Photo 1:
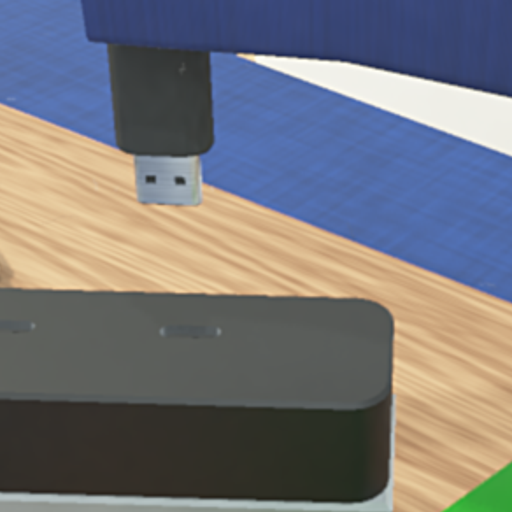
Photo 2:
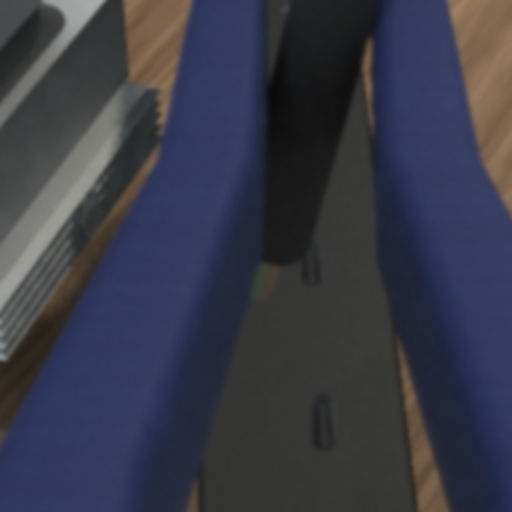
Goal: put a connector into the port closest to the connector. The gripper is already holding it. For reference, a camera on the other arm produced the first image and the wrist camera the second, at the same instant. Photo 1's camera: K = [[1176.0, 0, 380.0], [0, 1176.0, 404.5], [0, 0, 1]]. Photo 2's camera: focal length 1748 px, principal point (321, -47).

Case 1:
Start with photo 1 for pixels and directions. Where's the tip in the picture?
(169, 202)

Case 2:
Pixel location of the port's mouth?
(190, 331)

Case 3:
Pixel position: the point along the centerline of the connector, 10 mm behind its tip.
(164, 123)

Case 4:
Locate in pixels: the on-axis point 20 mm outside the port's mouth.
(176, 212)

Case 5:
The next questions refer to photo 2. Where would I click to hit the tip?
(260, 275)

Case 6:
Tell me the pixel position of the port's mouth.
(323, 421)

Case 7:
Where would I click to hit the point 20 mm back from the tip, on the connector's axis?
(297, 140)

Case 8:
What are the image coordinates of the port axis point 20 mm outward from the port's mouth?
(324, 303)

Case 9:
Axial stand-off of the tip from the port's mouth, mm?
25.8 mm

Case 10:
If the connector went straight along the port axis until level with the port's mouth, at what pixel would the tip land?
(264, 430)

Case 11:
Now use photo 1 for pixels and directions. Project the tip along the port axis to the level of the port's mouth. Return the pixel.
(189, 363)

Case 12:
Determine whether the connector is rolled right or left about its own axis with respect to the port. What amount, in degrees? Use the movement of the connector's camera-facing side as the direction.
left, 3°

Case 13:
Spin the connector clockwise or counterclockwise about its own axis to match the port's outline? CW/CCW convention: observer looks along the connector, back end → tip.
counterclockwise

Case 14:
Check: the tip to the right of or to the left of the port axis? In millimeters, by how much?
left, 0.7 mm

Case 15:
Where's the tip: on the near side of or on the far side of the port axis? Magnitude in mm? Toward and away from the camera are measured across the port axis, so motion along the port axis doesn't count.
near side, 7.2 mm

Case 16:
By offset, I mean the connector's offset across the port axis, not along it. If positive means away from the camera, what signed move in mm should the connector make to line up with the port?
+7.2 mm

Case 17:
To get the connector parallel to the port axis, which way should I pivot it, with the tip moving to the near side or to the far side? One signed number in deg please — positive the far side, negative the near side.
12

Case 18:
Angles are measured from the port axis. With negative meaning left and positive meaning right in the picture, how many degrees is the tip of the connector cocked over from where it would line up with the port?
-3°

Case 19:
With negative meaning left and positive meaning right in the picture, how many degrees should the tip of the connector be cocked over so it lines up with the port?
3°

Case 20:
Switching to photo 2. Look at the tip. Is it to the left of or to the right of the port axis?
left

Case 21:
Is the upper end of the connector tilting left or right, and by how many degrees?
Right, 12 degrees

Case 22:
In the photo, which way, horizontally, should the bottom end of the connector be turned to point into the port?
Right
